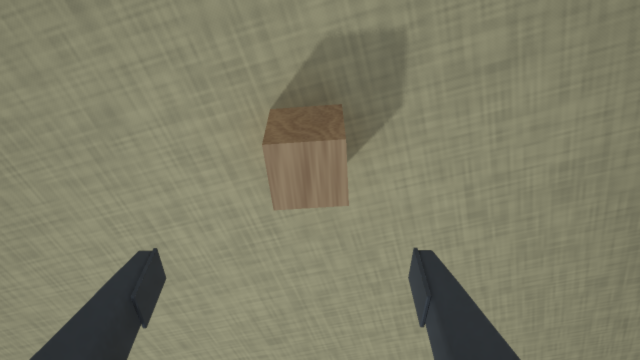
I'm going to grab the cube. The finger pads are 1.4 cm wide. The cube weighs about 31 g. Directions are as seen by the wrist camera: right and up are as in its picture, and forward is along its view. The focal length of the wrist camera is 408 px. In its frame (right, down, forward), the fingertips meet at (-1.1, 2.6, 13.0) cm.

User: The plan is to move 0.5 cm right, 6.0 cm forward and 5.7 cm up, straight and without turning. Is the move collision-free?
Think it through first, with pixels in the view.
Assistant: Path of the gripper's tip: (286, 262) to (306, 113)
Height above the table: 10.2 cm to 2.0 cm
Nothing is in the way.
Answer: Yes

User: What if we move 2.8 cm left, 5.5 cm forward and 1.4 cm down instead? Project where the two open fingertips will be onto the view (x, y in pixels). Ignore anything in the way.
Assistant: (146, 269) and (320, 269)

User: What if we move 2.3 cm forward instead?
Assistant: (185, 250) and (397, 250)

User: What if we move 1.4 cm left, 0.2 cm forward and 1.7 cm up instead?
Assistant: (120, 208) and (365, 208)

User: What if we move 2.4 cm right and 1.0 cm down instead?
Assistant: (237, 293) and (485, 293)
